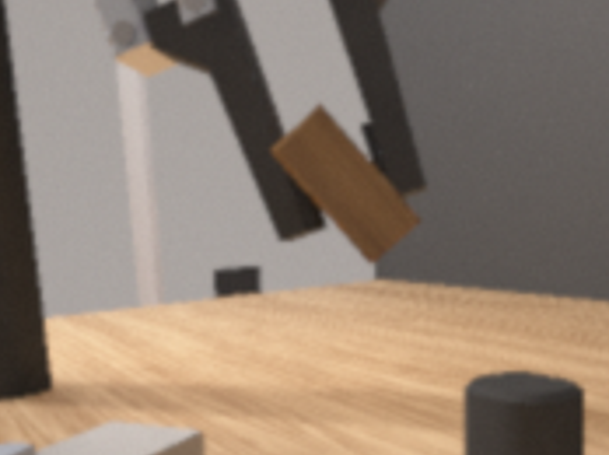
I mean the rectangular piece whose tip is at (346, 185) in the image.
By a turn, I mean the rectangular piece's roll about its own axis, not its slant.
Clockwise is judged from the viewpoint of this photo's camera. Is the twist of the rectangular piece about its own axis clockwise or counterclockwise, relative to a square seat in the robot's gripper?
counterclockwise

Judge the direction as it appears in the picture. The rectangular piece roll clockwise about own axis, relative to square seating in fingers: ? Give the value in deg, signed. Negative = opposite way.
-21

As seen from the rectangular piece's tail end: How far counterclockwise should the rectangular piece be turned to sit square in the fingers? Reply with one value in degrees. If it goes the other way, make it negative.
21
